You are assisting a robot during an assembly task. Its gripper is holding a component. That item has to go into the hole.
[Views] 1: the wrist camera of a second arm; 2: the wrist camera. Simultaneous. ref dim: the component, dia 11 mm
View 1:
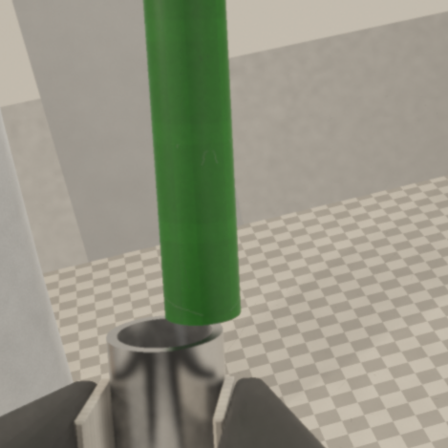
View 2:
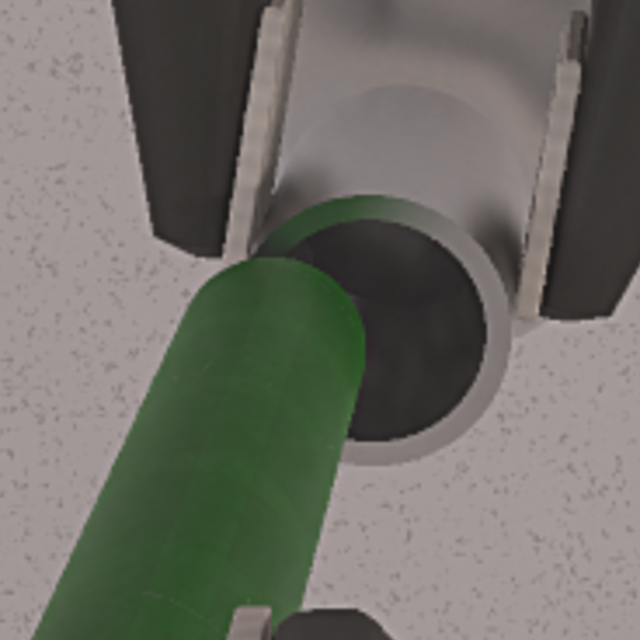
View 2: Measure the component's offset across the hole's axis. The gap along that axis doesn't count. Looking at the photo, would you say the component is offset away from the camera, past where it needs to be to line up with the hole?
Yes
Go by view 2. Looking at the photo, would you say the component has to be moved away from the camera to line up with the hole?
No
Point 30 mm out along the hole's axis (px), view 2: (329, 492)
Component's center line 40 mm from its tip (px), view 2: (191, 570)
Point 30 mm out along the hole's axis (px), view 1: (150, 123)
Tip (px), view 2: (272, 348)
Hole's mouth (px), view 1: (165, 332)
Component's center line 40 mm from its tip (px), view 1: (186, 29)
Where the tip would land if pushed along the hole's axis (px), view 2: (275, 337)
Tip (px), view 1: (203, 313)
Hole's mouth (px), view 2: (370, 331)
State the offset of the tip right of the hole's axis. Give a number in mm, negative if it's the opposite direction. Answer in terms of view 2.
-5.2
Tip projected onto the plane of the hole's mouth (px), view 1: (204, 328)
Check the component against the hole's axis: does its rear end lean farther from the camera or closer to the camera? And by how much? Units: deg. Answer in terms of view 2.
Closer, 0.8°
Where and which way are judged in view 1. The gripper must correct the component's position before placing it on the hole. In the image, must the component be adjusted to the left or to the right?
To the left
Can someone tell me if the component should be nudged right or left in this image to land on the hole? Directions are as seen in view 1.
It should be nudged left.
